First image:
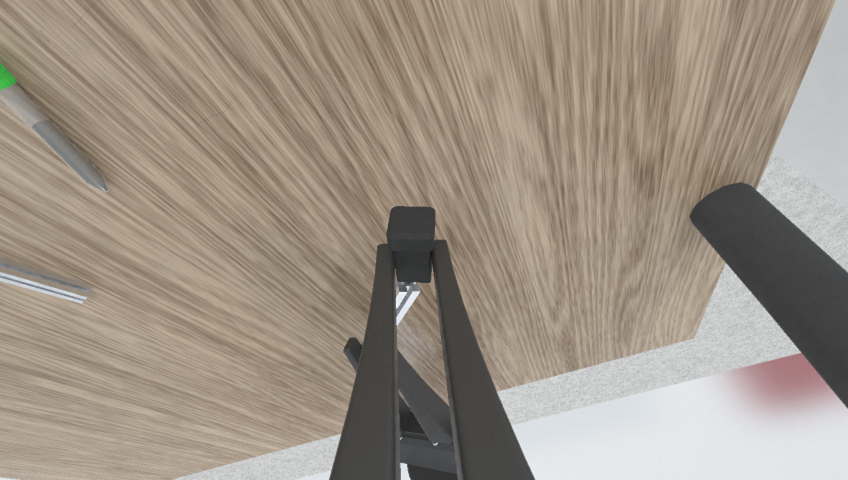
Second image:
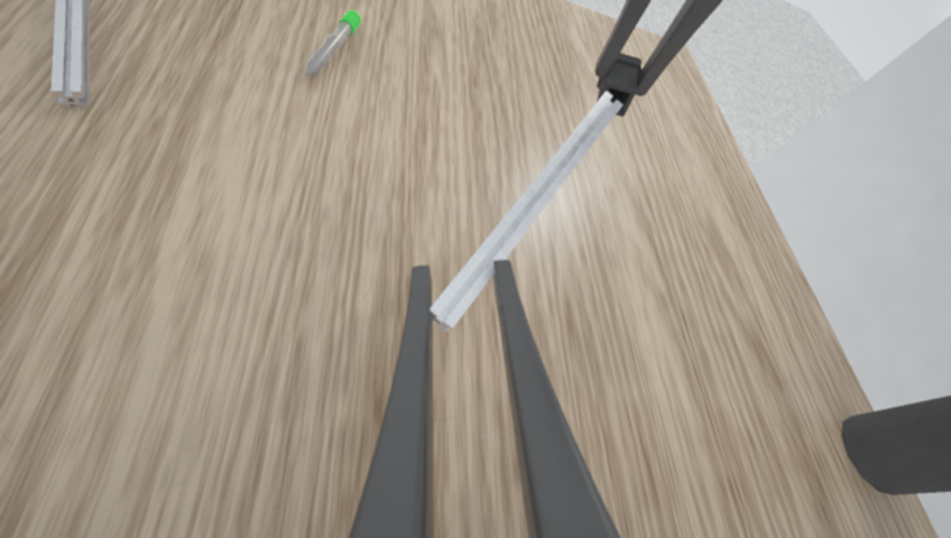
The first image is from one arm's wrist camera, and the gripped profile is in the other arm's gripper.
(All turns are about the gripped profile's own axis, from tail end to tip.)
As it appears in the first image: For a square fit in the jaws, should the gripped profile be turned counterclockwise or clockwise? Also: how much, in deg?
Clockwise, 20°
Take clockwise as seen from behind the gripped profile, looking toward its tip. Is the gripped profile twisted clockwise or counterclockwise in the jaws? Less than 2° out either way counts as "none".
Clockwise
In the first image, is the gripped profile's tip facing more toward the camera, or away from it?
Toward
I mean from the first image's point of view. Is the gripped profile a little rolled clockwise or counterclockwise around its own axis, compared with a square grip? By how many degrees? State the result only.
Counterclockwise, 20°
